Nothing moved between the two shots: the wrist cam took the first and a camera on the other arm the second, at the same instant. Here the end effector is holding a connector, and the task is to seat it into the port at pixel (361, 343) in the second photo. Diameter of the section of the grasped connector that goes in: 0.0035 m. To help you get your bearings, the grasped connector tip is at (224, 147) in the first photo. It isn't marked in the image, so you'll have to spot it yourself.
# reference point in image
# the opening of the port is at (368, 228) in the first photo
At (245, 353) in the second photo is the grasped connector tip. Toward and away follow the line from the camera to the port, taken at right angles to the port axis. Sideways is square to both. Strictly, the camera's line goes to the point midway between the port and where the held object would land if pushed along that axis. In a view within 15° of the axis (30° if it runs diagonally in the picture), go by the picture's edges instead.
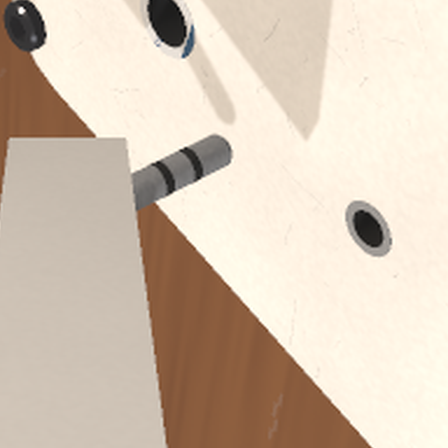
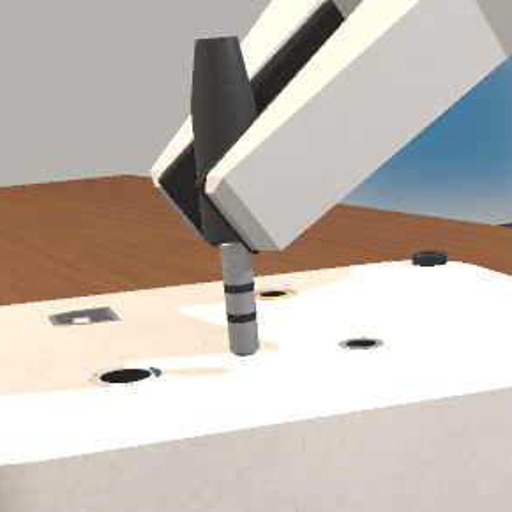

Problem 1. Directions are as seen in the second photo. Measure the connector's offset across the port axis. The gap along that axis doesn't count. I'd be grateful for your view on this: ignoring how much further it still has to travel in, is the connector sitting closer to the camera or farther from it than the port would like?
closer
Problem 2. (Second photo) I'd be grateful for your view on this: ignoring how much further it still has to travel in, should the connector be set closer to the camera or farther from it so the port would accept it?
farther
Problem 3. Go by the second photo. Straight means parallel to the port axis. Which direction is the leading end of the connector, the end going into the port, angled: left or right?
right
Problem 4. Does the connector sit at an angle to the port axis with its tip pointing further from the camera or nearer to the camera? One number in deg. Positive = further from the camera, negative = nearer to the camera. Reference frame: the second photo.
2
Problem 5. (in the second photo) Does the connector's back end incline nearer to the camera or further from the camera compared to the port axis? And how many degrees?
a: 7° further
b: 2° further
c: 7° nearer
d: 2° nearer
d
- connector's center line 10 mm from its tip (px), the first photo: (145, 186)
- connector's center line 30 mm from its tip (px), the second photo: (221, 95)
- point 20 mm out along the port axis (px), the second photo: (355, 187)
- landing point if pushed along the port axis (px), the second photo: (246, 371)
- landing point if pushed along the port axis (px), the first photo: (240, 139)
